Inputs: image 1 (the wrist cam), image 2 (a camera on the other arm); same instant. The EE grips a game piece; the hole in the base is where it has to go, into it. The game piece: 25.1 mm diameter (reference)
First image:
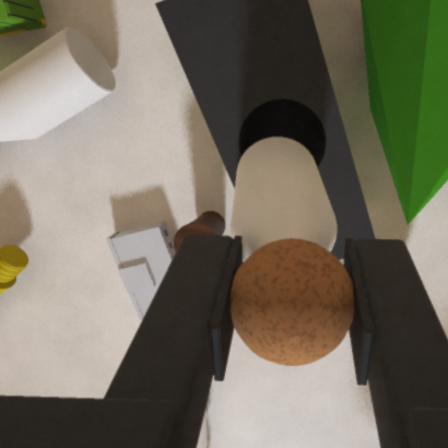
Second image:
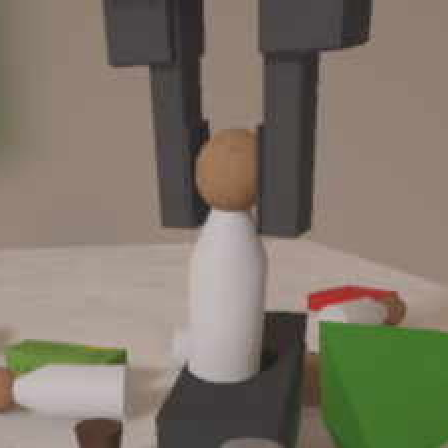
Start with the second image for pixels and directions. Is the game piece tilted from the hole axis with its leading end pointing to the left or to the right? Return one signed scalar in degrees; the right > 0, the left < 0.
-3
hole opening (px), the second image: (241, 358)
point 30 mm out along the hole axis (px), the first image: (281, 179)

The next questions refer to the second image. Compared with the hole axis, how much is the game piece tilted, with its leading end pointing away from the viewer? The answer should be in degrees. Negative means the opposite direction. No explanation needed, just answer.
2

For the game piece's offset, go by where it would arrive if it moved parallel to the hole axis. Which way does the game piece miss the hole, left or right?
left
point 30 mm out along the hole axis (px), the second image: (242, 275)
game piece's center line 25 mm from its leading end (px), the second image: (227, 297)
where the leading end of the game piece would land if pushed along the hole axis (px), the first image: (277, 174)
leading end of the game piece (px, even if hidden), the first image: (277, 175)
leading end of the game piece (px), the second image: (223, 366)
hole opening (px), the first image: (282, 143)

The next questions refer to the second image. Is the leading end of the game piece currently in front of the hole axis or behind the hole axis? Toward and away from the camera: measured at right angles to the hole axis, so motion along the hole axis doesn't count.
in front

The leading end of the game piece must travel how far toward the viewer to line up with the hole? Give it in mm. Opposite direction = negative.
-7.9
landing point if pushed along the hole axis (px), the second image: (223, 368)
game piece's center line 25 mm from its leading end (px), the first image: (281, 210)

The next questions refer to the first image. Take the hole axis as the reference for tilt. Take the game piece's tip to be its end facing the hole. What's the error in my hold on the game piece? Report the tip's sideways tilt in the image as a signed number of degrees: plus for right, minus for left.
-4°

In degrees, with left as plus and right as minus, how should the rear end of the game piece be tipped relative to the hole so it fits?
+4°
